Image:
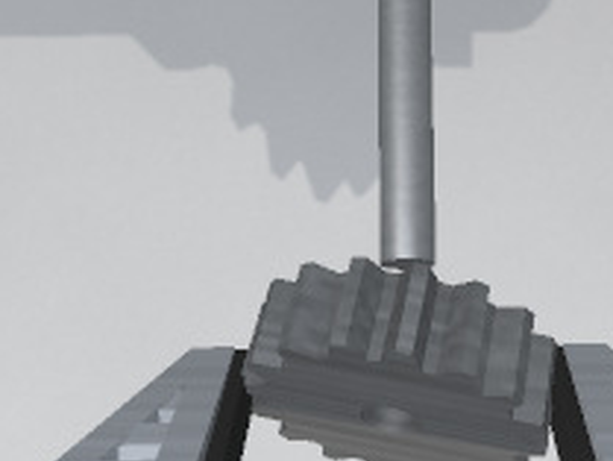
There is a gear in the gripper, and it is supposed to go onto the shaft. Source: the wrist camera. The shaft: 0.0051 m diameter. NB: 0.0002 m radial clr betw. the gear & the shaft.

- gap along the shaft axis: 6.1 mm
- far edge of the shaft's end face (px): (407, 269)
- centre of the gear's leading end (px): (408, 336)
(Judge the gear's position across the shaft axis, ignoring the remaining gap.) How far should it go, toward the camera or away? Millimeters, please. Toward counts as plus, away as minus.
+2.8 mm
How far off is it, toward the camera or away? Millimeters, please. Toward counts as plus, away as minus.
-2.8 mm
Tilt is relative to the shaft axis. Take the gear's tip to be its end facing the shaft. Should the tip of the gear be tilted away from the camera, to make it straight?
No
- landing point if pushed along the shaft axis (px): (407, 270)
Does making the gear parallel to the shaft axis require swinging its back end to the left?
no
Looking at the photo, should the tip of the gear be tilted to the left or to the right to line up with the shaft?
To the left.
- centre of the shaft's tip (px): (407, 264)
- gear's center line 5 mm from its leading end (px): (397, 387)
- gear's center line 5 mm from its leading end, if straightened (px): (408, 393)
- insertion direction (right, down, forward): [-0.01, -0.94, 0.34]
